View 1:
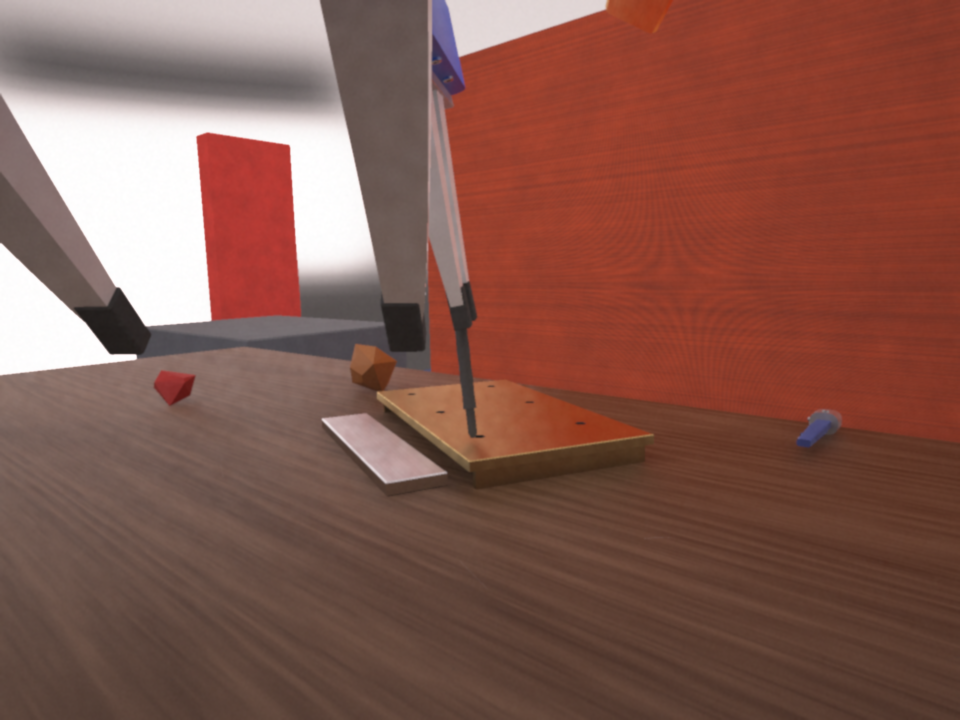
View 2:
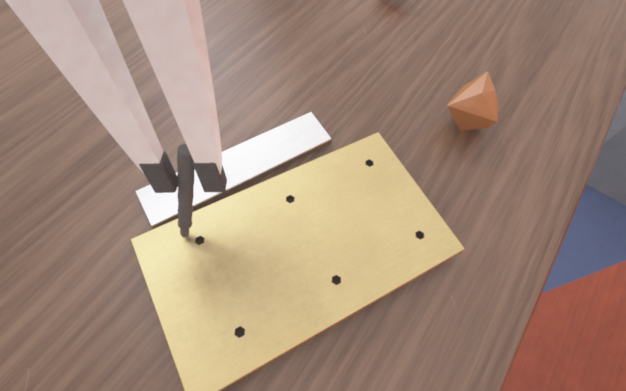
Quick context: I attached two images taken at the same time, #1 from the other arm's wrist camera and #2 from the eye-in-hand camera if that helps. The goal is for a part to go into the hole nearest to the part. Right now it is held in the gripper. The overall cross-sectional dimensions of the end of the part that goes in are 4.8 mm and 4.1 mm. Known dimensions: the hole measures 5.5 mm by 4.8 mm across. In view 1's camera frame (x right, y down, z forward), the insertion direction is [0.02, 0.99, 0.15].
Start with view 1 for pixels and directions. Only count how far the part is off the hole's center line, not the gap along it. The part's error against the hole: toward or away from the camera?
Toward
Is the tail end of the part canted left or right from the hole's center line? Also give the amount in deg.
left, 5 degrees
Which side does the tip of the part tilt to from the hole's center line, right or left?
right
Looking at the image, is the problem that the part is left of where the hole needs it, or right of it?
It's left of it.
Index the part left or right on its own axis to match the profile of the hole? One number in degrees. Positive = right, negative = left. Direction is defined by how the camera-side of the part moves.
21
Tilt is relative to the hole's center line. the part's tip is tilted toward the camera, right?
yes
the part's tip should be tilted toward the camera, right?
no
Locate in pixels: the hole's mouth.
(479, 436)
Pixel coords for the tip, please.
(473, 437)
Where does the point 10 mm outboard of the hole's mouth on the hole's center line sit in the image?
(478, 415)
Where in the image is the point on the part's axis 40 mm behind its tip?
(463, 351)
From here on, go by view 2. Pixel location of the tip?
(184, 235)
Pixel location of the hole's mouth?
(199, 240)
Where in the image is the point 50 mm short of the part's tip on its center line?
(185, 184)
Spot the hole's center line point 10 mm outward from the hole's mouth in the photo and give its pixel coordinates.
(195, 233)
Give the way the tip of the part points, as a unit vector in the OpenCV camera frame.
[-0.29, 0.54, 0.79]
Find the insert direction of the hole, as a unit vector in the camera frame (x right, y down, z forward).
[-0.06, 0.45, 0.89]
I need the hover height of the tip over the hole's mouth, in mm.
1.6 mm
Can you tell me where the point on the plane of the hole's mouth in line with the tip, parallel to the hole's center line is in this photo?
(185, 236)
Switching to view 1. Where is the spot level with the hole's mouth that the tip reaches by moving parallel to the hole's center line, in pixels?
(473, 441)
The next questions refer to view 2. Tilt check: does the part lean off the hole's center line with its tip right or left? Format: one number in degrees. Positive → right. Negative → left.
-13
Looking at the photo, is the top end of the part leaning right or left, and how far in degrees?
Right, 13°
